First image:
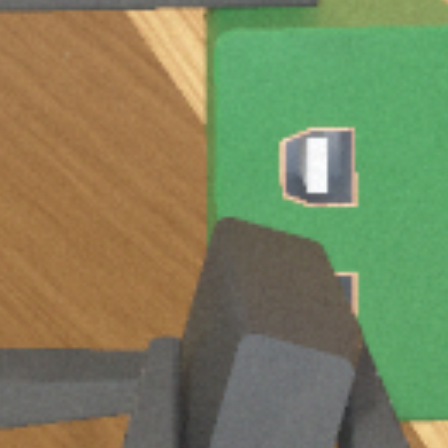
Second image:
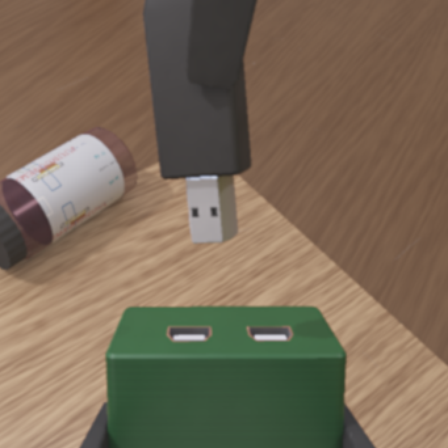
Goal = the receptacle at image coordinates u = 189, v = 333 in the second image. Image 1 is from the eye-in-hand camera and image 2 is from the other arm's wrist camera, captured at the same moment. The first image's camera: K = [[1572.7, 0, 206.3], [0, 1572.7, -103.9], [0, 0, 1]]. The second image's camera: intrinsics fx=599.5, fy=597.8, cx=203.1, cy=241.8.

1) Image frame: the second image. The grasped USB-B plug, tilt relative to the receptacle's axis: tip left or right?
right

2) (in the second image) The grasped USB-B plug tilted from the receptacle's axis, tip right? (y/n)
yes

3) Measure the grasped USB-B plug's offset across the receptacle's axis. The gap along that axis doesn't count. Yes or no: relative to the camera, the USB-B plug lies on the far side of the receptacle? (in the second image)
No

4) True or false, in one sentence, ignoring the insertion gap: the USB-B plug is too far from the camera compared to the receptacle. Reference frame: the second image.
False, it is not too far from the camera.

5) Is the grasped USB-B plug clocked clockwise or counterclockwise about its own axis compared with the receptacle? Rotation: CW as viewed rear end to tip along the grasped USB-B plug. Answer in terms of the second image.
clockwise

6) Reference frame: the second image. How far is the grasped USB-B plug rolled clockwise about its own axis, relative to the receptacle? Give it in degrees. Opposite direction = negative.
+17

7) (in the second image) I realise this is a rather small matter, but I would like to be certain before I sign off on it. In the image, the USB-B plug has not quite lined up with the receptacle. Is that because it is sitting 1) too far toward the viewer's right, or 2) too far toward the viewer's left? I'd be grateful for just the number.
1

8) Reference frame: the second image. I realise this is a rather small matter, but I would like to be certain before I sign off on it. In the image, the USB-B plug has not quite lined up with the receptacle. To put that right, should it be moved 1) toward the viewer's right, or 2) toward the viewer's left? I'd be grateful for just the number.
2
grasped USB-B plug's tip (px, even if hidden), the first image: x=244, y=273
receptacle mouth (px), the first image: x=318, y=167
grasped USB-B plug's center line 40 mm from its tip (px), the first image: x=271, y=398
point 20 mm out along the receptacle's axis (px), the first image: x=340, y=217
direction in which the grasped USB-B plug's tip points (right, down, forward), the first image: [-0.03, 0.00, 1.00]
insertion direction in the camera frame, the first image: [-0.04, -0.08, 1.00]
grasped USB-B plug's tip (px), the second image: x=213, y=238
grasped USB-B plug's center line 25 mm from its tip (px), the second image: x=200, y=101
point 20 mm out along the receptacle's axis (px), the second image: x=188, y=240
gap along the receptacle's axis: 0.022 m
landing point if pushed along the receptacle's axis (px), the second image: x=213, y=351
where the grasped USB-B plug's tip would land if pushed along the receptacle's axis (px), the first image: x=231, y=211

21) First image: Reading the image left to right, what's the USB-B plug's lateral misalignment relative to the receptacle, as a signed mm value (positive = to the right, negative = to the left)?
-11 mm
